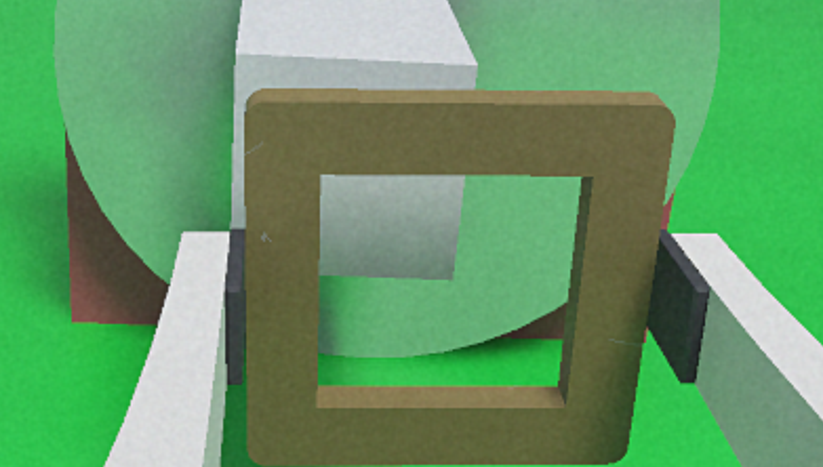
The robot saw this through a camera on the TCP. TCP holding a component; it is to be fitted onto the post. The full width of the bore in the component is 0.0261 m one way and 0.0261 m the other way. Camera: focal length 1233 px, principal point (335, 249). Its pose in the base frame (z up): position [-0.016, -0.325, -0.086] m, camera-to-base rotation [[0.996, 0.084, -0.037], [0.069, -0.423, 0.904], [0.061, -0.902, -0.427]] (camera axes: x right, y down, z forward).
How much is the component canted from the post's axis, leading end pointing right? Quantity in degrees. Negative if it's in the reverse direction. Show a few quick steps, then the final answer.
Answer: Leading end at (444, 277)
10 mm back along its center line: (456, 324)
If it were straight, that would be at (456, 324)
The difference has a component of 0.0 px right
At about 10.48 px/mm, that's 0.0 / 10.48 = 0.0 mm
Its back end leans asin(0.0 / 10) = 0° that way
Final answer: 0
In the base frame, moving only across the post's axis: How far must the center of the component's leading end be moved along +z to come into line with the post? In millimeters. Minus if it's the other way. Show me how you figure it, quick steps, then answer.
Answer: Move right ≈ -7.6 mm, along [0.96, 0.10, 0.25]
Move farther from the camera ≈ -10.4 mm, along [0.25, 0.03, -0.97]
z: -7.6 × 0.25 + -10.4 × -0.97 = 8.2 mm
Final answer: +8.2
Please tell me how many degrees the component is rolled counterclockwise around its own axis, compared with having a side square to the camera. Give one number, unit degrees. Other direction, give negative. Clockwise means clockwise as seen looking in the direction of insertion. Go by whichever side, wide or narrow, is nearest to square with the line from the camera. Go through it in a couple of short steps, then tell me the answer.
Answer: Across its leading end, its midline runs from (247, 277) to (639, 277)
Square to the camera, that would run from (255, 325) to (638, 228)
So it's rolled about 16° clockwise
Final answer: -16
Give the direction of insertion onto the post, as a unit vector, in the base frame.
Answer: [-0.11, 0.99, 0.00]
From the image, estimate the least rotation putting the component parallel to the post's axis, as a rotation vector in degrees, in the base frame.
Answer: [0, 0, 0]
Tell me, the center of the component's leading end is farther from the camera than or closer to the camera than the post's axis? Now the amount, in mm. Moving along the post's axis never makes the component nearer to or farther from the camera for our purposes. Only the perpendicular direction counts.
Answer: 10.4 mm farther
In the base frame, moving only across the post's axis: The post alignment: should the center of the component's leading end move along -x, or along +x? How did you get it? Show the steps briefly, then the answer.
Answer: Move right ≈ -7.6 mm, along [0.96, 0.10, 0.25]
Move farther from the camera ≈ -10.4 mm, along [0.25, 0.03, -0.97]
x: -7.6 × 0.96 + -10.4 × 0.25 = -9.9 mm
Final answer: -x
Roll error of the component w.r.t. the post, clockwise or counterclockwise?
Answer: Counterclockwise
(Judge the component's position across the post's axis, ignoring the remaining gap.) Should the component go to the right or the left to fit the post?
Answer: It should go to the left.
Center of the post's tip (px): (349, 172)
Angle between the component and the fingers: 2°
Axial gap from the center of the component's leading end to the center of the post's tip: 7.7 mm
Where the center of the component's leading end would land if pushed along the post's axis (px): (436, 245)
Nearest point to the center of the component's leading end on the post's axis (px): (352, 200)
